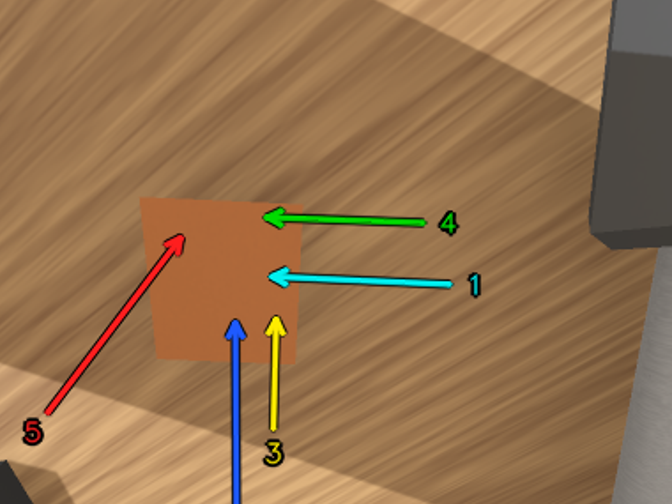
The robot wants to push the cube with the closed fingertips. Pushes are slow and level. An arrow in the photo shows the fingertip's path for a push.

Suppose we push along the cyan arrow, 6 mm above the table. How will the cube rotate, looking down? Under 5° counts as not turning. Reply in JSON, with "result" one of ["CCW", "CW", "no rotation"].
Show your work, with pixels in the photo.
The push goes from [449, 284] to [271, 276].
In the photo, it goes mostly left.
The center of mass is at [232, 279]. Projected to the push's height, it's at [236, 276].
The push's line passes through the center of mass.
Pushing left, through the center of mass, slides it with almost no turn.
Answer: {"result": "no rotation"}
